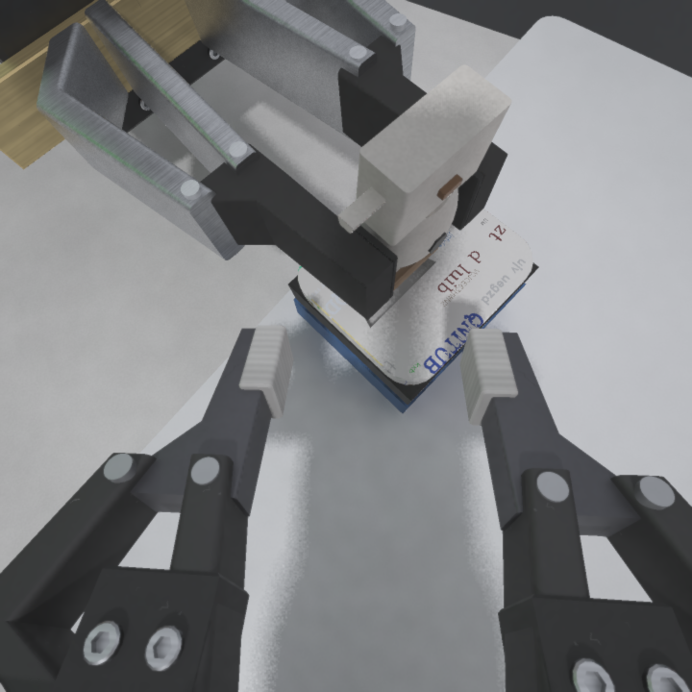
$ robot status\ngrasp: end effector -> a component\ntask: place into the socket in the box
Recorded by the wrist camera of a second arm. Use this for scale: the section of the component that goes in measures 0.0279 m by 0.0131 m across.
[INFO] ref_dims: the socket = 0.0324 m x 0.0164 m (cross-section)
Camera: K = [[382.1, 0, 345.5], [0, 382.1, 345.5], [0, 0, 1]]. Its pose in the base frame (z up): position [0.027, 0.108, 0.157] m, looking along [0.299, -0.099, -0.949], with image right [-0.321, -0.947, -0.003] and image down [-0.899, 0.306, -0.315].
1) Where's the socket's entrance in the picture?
x=386, y=279
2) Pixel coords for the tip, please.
x=393, y=265
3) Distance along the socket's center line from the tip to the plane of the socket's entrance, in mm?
7 mm
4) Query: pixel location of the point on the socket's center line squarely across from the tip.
x=386, y=269
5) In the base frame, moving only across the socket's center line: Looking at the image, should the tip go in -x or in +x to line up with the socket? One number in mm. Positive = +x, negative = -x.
-1
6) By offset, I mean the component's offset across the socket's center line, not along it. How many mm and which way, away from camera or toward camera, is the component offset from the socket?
2 mm away from the camera.
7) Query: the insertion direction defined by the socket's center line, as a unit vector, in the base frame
[0.05, -0.09, -0.99]
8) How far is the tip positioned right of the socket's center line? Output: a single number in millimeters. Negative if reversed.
+2
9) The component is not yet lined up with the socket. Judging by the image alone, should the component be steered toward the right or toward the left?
Toward the left
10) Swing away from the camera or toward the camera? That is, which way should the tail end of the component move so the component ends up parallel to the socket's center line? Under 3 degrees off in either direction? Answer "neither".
neither
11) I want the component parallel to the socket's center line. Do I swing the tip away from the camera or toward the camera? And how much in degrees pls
1 degree away
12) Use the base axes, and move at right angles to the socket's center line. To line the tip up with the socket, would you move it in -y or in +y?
+y
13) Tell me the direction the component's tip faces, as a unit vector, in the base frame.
[0.07, 0.00, -1.00]
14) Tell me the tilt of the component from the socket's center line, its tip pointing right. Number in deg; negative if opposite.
-6
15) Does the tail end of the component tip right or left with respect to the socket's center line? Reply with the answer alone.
right
